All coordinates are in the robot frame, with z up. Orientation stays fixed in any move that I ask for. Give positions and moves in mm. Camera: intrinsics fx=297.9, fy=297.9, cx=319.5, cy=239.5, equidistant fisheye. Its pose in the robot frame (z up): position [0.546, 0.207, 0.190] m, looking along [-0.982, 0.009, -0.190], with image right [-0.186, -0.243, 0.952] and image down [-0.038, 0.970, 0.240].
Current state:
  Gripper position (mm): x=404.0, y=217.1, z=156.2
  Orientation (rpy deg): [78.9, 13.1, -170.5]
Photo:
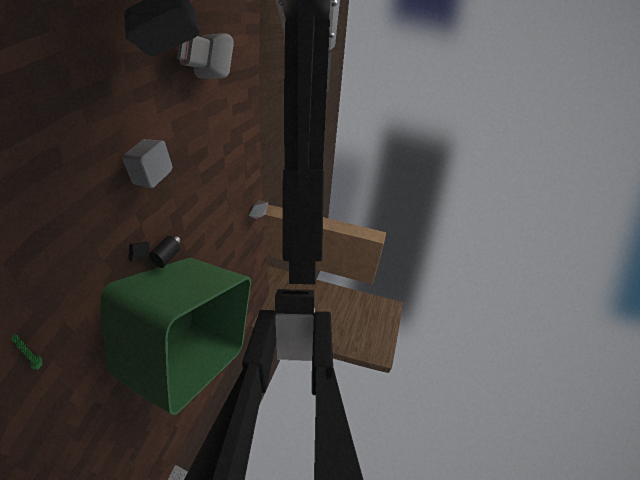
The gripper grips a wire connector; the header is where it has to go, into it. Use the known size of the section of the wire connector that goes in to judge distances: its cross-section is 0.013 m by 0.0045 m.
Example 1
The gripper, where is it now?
x=404.0, y=217.1, z=156.2

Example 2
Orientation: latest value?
[78.9, 13.1, -170.5]

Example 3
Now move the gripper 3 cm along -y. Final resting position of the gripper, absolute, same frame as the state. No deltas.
x=404.0, y=187.1, z=156.2
